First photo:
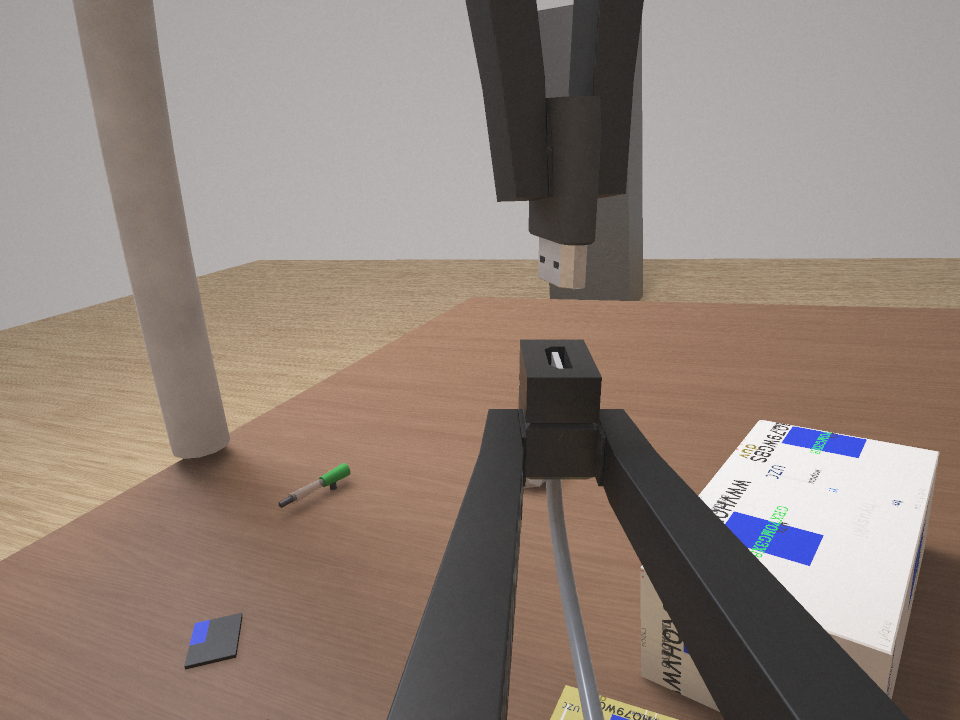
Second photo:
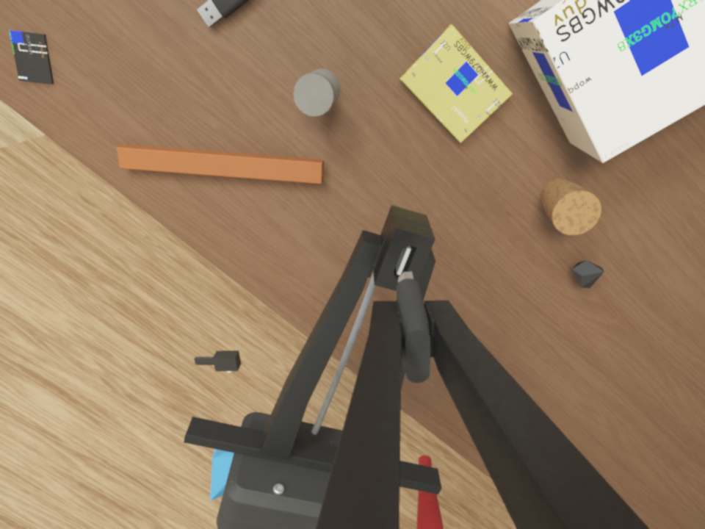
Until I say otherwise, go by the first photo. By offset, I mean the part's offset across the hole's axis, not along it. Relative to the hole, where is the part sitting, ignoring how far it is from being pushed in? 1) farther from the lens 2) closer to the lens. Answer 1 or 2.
2
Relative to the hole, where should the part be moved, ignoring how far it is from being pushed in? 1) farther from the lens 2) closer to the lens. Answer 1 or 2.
1
